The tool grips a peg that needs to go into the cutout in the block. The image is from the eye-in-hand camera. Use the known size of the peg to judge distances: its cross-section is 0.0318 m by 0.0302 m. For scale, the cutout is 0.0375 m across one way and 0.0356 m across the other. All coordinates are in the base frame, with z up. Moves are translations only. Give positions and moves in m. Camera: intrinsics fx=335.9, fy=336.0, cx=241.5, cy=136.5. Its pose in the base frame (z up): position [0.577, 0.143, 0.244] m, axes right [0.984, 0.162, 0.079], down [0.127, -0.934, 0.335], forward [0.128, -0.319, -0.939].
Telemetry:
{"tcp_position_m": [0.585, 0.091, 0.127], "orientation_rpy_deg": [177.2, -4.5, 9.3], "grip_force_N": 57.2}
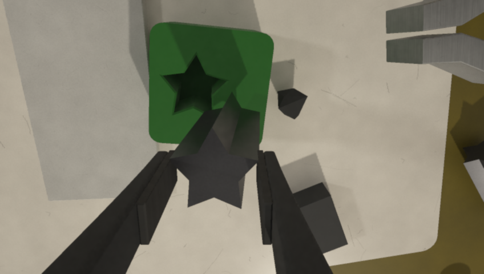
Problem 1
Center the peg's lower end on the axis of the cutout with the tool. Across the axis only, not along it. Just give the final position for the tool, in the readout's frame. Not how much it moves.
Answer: [0.561, 0.103, 0.127]
